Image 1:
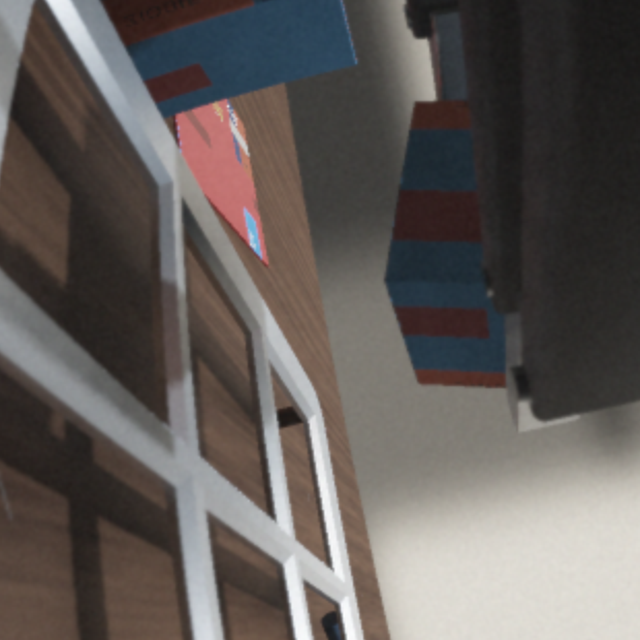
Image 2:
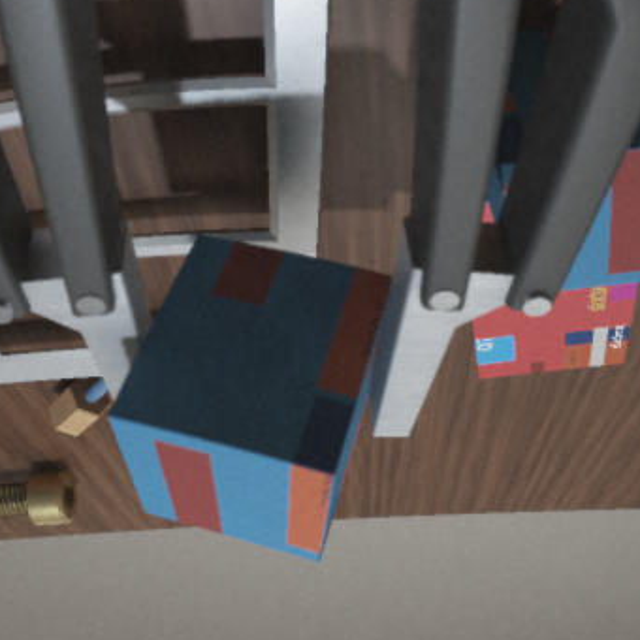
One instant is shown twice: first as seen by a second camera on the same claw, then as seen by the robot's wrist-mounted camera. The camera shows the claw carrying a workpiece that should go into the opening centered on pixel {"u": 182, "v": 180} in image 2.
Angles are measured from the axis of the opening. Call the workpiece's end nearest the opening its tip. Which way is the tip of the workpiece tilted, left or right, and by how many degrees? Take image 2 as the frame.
Right, 17.8 degrees
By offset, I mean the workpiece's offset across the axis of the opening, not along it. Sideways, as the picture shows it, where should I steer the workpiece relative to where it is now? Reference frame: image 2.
Further left
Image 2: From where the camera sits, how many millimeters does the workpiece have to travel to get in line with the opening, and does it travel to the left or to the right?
24 mm, to the left
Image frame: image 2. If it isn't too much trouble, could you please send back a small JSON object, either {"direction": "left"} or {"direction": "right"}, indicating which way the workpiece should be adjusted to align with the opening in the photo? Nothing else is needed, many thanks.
{"direction": "left"}
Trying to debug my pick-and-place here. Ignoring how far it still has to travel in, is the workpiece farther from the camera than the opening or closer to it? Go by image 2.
Farther
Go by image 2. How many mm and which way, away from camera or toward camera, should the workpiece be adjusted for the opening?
10 mm toward the camera.
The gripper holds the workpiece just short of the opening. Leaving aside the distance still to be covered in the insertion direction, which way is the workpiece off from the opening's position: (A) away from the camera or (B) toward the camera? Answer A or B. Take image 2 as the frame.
A
